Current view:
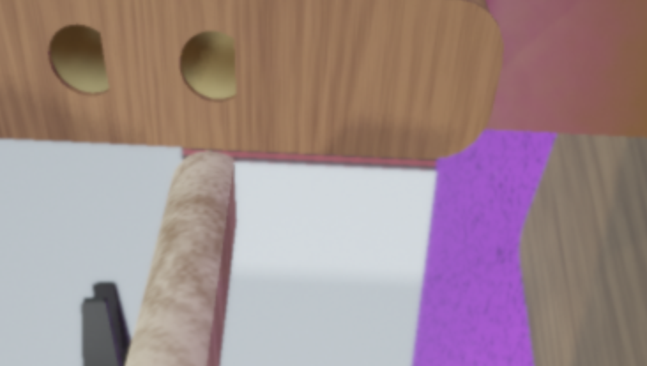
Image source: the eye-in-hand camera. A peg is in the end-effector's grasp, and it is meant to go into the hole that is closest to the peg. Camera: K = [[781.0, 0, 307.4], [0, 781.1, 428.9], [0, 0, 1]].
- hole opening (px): (214, 67)
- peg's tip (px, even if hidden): (212, 188)
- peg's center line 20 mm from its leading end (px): (201, 253)
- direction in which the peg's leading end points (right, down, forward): [0.00, -0.72, 0.70]
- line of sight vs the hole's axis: 24°
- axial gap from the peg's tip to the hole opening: 45.2 mm
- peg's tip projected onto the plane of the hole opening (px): (235, 75)

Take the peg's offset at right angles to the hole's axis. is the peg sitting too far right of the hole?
yes

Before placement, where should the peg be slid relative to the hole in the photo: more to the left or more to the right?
It should be slid more to the left.

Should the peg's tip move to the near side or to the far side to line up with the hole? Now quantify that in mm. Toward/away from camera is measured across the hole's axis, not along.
0.2 mm to the near side

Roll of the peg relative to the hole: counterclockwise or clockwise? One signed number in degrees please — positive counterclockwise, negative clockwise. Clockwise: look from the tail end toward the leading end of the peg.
1

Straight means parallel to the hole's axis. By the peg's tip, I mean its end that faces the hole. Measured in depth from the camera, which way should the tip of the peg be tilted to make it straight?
Toward the camera

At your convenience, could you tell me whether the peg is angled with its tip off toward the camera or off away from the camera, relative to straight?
Away
